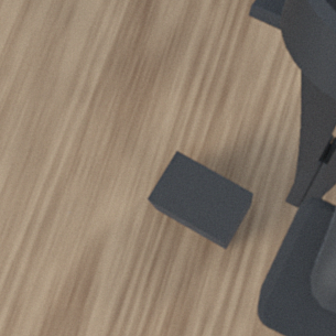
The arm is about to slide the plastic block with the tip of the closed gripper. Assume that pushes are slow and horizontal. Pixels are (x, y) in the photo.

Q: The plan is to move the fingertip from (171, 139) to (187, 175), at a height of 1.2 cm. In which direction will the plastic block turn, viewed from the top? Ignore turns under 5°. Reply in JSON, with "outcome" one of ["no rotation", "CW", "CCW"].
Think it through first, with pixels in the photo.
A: In the photo, it goes mostly down.
The center of mass is at (202, 202).
The push's line passes through the center of mass.
Pushing down, through the center of mass, slides it with almost no turn.
Answer: {"outcome": "no rotation"}
